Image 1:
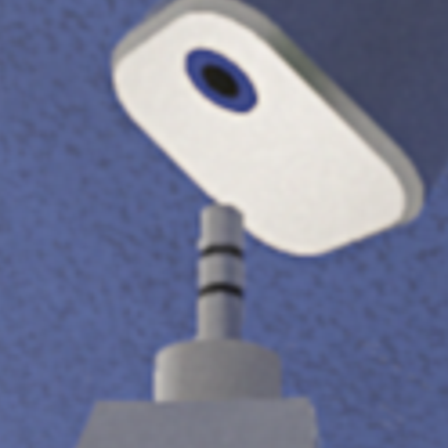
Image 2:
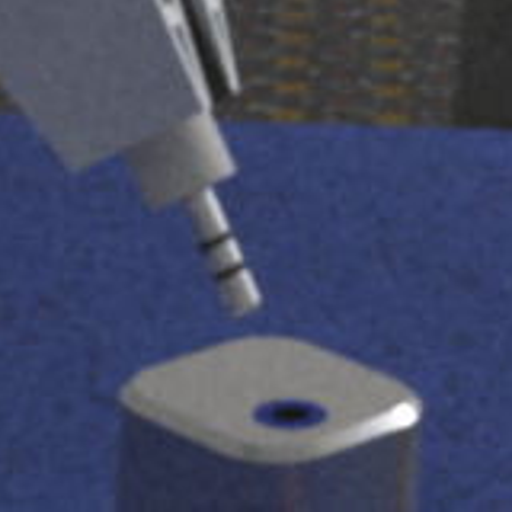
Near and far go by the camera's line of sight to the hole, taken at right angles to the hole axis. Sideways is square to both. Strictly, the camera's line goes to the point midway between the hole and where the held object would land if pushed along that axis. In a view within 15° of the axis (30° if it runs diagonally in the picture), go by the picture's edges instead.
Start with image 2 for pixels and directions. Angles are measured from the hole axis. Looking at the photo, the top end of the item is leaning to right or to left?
left

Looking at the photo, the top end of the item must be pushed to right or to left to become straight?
right

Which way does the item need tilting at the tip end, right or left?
Left

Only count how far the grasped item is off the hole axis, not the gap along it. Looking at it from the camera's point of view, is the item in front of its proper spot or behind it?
behind

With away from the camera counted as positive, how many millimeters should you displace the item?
-4.7 mm

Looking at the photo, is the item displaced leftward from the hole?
Yes

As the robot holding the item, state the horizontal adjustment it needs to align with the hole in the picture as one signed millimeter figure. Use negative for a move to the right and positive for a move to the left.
-5.2 mm

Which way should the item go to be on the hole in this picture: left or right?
right

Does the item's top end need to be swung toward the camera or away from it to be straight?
The top end needs to be swung toward the camera.

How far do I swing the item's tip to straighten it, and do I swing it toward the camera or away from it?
13.6°, away from the camera

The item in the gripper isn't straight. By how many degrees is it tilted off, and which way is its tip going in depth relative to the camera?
13.6°, tip toward the camera
